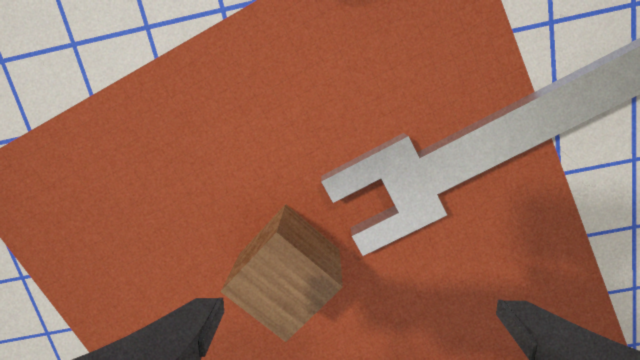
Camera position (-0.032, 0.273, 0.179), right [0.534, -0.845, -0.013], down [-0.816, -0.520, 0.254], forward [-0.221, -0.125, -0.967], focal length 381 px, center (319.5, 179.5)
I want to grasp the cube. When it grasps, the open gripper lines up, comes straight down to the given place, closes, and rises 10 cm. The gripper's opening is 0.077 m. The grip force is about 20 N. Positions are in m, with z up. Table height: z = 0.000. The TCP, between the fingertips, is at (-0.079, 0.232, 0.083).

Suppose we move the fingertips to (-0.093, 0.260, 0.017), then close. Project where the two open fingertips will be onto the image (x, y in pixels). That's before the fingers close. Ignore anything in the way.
(193, 213) and (364, 214)

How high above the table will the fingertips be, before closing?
0.017 m

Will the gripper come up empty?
Yes
